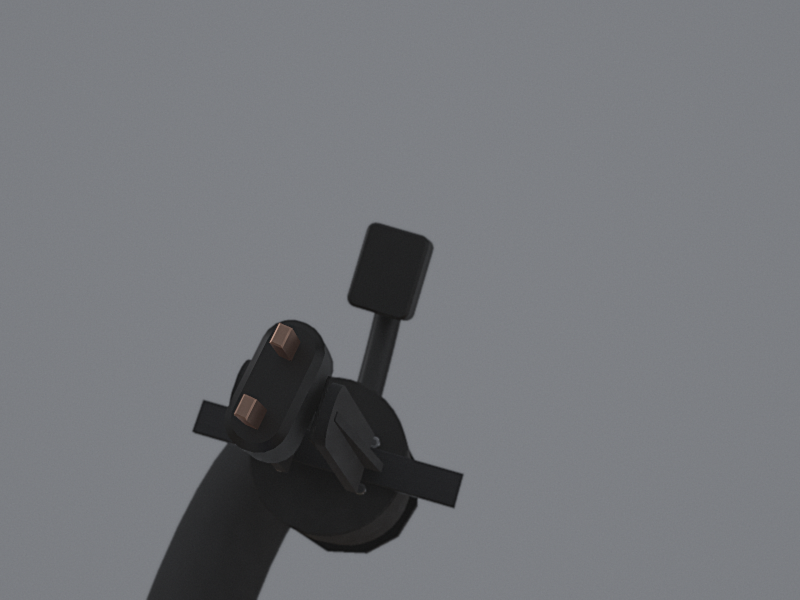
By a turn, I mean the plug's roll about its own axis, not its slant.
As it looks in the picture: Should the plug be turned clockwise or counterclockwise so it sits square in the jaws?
counterclockwise
